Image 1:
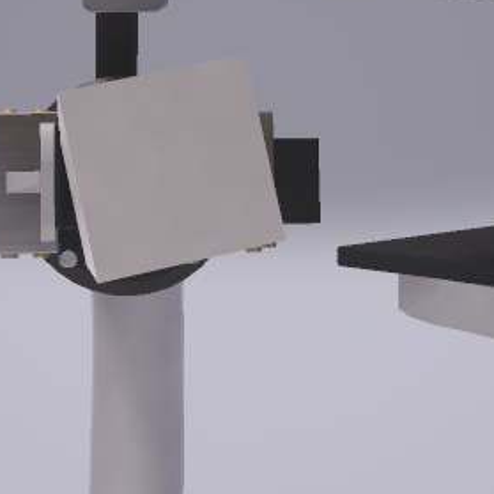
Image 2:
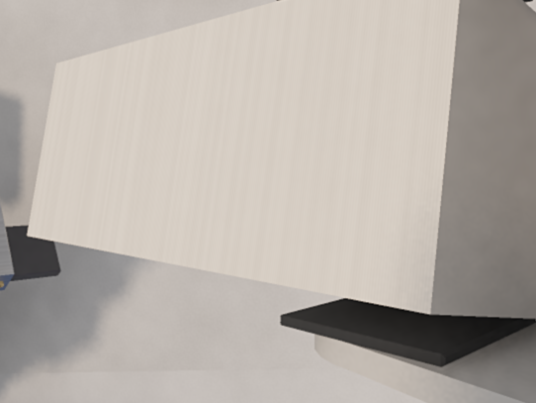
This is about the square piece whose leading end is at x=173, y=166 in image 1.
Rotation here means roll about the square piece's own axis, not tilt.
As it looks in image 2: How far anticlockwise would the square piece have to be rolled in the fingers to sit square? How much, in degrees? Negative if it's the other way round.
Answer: 11.3
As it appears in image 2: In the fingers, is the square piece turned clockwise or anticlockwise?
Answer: clockwise
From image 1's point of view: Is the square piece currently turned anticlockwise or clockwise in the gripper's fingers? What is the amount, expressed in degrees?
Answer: 11.3 deg anticlockwise
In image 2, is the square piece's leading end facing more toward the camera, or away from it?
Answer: away
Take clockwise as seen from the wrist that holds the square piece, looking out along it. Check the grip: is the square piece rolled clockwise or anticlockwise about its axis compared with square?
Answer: clockwise
